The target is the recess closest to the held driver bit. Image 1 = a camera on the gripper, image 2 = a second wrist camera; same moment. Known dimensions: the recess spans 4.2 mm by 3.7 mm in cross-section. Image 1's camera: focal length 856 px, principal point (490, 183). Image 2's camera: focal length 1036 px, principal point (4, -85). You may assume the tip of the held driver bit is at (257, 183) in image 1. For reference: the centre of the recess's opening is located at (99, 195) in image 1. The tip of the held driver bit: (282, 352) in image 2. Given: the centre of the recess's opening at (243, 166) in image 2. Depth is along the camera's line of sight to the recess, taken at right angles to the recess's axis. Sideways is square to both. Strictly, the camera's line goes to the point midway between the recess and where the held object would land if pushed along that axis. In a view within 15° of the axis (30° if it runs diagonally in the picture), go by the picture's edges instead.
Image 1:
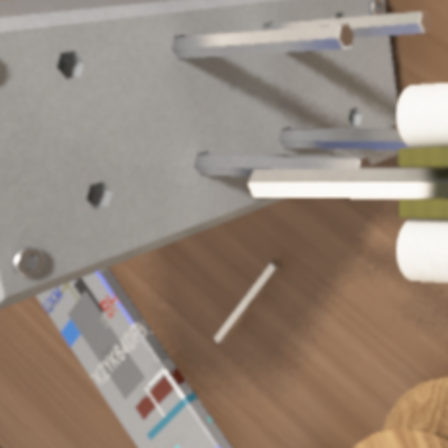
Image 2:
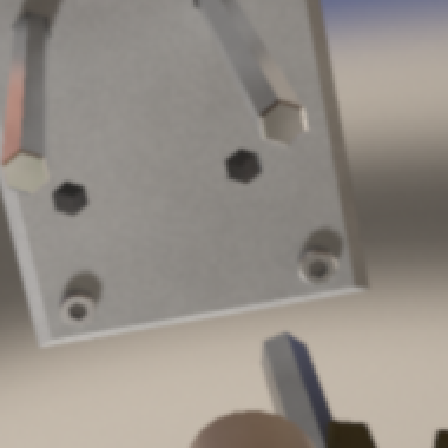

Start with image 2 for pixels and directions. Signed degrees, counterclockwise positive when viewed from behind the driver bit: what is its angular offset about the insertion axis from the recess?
-15

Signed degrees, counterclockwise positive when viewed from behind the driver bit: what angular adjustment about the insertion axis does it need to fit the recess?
+15

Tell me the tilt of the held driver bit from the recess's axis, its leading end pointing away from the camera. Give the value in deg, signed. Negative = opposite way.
2
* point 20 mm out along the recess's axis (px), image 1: (195, 201)
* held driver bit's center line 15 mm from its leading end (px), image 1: (354, 183)
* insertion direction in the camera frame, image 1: [-0.86, -0.03, 0.51]
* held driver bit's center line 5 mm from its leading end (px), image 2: (296, 393)
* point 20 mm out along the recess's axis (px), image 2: (286, 267)
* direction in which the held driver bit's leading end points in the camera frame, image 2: [0.07, -0.17, 0.98]
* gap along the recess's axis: 32 mm
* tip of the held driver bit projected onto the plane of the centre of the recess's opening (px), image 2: (215, 167)
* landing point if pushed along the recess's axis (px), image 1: (97, 175)

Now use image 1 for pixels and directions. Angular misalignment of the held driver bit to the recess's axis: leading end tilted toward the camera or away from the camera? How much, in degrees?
1° toward
